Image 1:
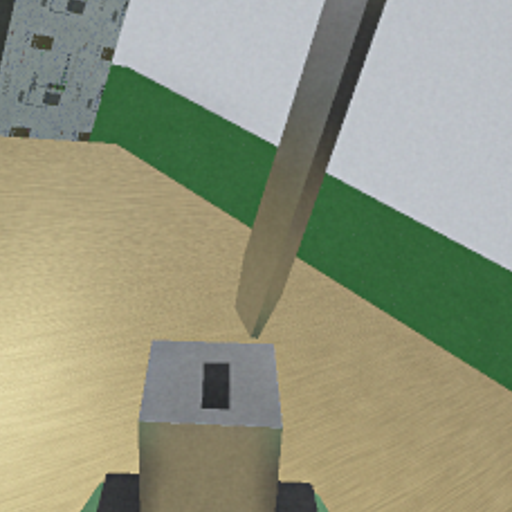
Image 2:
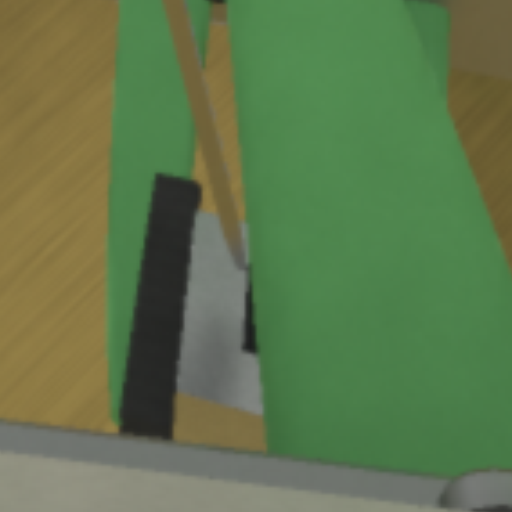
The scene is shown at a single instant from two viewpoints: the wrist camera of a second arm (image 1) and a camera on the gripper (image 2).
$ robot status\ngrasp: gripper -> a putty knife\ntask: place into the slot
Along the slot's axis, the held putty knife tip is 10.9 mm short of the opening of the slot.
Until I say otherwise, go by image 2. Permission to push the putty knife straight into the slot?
Not yet. Swing the putty knife's rear end 14 degrees to the right, pivoting on its tip. Twist it 16 degrees clockwise, as seen from its rear end. Shift the putty knife 4.0 mm to the right. Then push it straight in.
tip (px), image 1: (245, 322)
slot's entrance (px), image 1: (216, 384)
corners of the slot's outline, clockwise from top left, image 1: (203, 362), (229, 363), (229, 409), (201, 408)
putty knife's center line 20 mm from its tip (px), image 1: (288, 195)
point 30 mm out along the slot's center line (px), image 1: (223, 197)
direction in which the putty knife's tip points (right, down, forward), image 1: [-0.21, 0.84, 0.50]
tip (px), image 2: (235, 238)
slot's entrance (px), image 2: (262, 302)
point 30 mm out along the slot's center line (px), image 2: (278, 140)
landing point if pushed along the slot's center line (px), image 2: (230, 294)
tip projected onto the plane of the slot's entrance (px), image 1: (242, 385)
